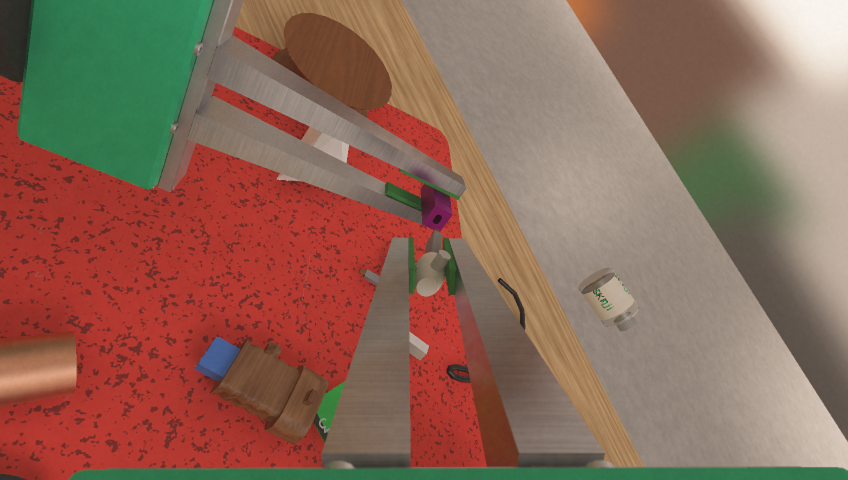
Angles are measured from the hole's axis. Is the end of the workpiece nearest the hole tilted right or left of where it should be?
right

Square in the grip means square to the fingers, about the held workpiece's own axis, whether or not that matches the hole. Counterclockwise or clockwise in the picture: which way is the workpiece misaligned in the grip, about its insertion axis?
clockwise

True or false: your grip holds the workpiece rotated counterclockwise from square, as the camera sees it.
False

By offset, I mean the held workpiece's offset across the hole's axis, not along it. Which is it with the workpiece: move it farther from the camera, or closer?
Move it farther from the camera, 3 mm.

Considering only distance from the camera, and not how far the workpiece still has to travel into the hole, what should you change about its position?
Move it farther from the camera

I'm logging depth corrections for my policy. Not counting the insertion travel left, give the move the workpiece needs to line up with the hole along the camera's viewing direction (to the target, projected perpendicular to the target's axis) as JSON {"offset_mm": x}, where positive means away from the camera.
{"offset_mm": 3}

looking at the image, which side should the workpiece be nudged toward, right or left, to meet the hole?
right

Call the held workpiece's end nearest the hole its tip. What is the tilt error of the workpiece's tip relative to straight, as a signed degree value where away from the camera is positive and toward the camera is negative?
+6°

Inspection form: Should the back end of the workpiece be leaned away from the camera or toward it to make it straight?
The back end should be leaned 6° away from the camera.
